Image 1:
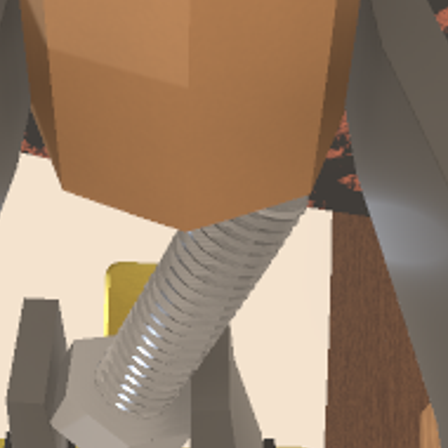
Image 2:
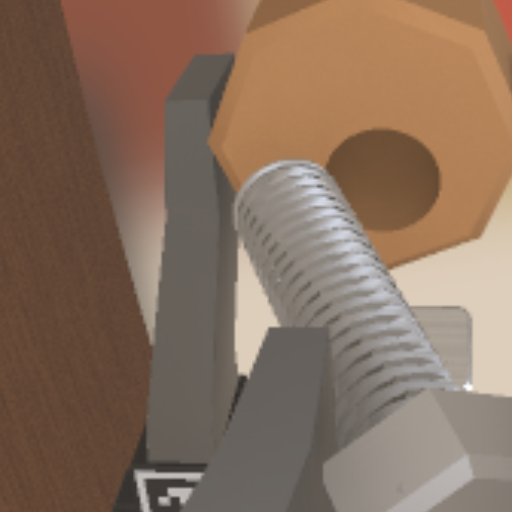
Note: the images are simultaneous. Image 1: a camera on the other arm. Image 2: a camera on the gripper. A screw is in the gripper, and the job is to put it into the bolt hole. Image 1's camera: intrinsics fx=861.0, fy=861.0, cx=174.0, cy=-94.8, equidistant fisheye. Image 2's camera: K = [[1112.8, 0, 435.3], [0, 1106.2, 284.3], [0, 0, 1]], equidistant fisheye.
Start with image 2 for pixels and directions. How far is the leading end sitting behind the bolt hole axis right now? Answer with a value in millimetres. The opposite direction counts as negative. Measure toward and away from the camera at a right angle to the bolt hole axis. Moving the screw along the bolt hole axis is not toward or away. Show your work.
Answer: Image 2: leading end at (283, 202), bolt hole at (382, 181)
Image 1: leading end at (264, 180), bolt hole at (172, 151)
Let g be the gap along the axis, d the offset away from image 2's camera, and s the offset to the right in image 2
s ≈ -13.7 mm
In image 2 it looks 4.1 mm out along the axis: 0.47 g + 0.88 d + 0.08 s = 4.1
In image 1 it looks 4.6 mm out along the axis: 0.73 g + 0.68 d + 0.12 s = 4.6
Solving: g = 6.1 mm, d = 2.7 mm
Answer: 2.7

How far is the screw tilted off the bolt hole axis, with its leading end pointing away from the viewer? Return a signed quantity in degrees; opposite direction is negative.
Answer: -4

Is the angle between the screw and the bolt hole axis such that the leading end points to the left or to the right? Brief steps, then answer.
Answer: Leading end at (283, 202)
50 mm back along its center line: (414, 448)
If it were straight, that would be at (231, 426)
The difference has a component of 185.1 px to the right
At about 9.12 px/mm, that's 185.1 / 9.12 = 20.3 mm
Its back end leans asin(20.3 / 50) = 24° that way, so its leading end points to the left
Answer: left

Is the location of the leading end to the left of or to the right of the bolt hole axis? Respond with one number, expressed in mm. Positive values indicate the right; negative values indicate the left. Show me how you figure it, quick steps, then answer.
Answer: Leading end at (283, 202), bolt hole at (382, 181)
Gap along the axis ≈ 6.1 mm
Pushed straight in, it lands at (288, 182)
Its miss has a component of 92.4 px to the left
Scale that way ≈ 6.74 px/mm
Offset = 92.4 / 6.74 = 13.7 mm
Answer: -13.7

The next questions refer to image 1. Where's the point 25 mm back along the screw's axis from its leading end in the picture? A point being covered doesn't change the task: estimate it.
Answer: (197, 287)

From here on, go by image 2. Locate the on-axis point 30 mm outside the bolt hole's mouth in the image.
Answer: (372, 292)

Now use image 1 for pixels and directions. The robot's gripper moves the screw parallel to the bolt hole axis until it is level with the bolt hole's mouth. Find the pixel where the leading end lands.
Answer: (267, 152)
